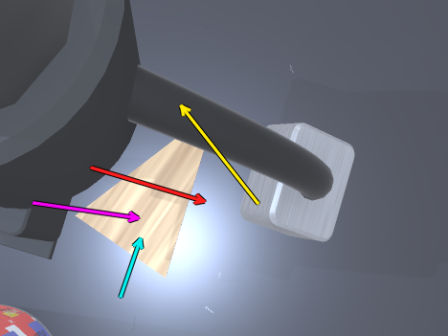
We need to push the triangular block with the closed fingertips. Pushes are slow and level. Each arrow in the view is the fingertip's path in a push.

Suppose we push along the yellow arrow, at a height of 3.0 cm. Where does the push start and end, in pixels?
From (257, 203) to (181, 106)

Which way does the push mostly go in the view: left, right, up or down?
up

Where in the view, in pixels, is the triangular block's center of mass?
(153, 203)

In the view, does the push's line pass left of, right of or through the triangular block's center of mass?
Right of it

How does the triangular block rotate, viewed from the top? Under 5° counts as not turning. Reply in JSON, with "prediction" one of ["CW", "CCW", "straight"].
{"prediction": "CCW"}
